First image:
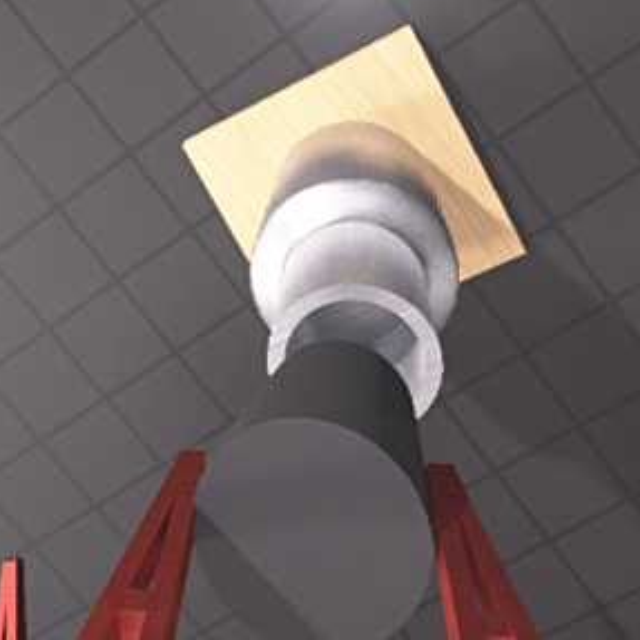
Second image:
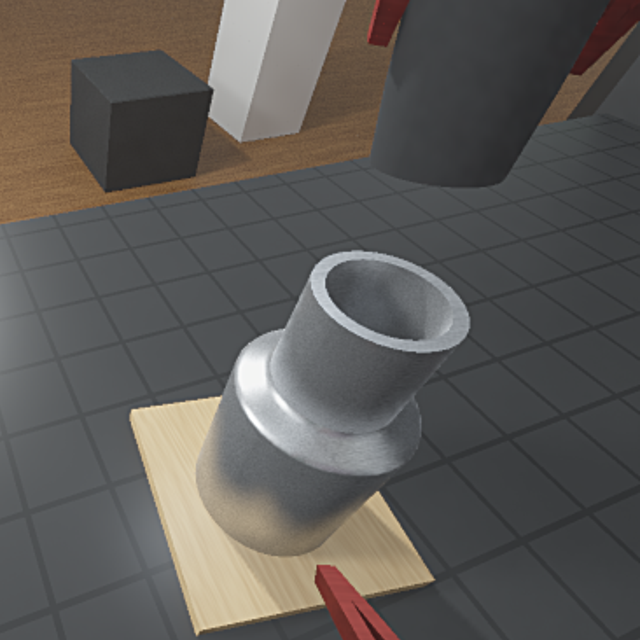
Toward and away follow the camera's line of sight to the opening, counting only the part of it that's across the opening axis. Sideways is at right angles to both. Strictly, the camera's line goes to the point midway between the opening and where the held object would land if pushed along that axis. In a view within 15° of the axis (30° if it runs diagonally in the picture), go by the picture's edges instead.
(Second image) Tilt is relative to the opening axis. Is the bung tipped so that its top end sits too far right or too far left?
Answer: left
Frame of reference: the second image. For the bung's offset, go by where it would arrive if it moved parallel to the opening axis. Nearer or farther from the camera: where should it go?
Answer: nearer
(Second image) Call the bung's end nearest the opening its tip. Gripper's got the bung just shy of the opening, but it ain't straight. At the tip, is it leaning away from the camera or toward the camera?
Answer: Toward
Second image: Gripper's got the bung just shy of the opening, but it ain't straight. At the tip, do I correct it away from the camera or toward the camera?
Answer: Away
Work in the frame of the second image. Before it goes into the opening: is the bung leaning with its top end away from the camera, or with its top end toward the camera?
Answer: away
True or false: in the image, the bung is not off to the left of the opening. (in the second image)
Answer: False
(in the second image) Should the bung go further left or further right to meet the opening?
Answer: right
